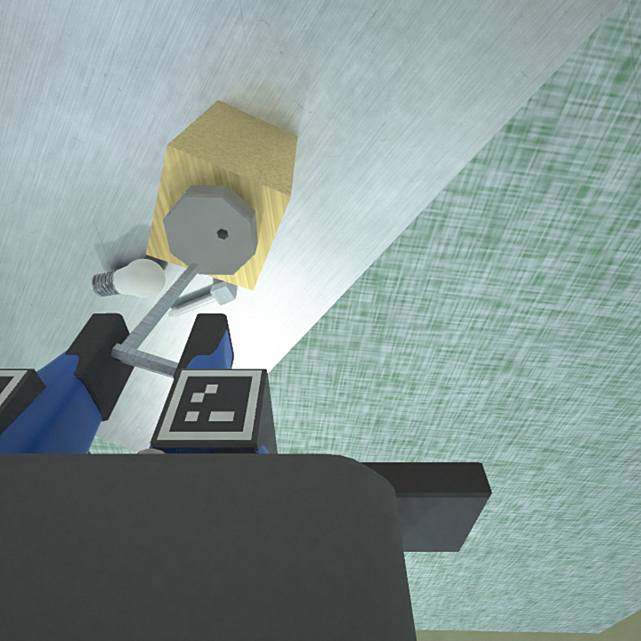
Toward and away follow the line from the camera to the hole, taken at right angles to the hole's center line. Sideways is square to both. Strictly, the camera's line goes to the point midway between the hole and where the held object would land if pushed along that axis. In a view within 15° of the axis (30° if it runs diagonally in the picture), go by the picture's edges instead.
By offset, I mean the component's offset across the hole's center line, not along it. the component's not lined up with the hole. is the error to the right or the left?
to the left

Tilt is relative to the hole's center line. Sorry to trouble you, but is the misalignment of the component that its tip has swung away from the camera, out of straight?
Yes

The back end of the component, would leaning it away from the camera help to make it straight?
Yes

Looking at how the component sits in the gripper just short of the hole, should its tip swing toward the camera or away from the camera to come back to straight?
Its tip should swing 2° toward the camera.

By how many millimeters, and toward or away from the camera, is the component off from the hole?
5.7 mm away from the camera.

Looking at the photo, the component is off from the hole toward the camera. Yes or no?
No

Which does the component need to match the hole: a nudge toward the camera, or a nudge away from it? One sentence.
It needs a nudge toward the camera.

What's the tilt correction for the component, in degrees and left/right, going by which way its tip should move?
7° left

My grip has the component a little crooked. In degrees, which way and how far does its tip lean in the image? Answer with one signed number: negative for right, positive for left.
-7°

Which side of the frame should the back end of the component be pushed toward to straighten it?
Right
